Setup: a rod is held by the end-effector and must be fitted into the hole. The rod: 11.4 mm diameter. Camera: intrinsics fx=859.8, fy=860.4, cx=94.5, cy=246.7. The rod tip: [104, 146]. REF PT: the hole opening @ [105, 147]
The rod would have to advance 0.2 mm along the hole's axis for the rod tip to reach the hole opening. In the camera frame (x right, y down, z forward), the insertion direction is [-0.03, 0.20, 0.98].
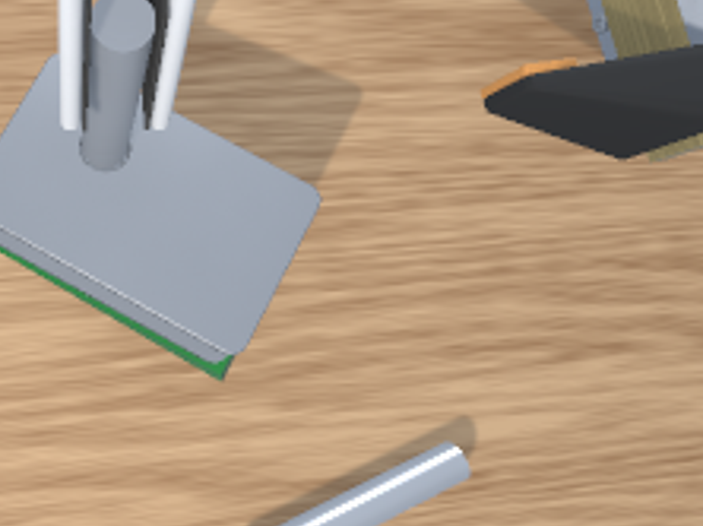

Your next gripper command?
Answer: It's lined up and straight, so guide it straight in.

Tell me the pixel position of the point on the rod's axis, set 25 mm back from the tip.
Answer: [110, 109]

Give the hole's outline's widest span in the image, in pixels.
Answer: 48 px

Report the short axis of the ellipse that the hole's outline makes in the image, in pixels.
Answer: 45 px

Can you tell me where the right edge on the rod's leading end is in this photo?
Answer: [127, 149]

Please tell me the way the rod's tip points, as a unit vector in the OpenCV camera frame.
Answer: [-0.03, 0.20, 0.98]

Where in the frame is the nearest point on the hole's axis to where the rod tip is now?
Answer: [105, 147]

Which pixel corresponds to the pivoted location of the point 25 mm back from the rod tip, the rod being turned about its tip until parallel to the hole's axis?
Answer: [109, 109]

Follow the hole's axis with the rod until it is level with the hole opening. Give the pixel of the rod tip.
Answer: [104, 146]
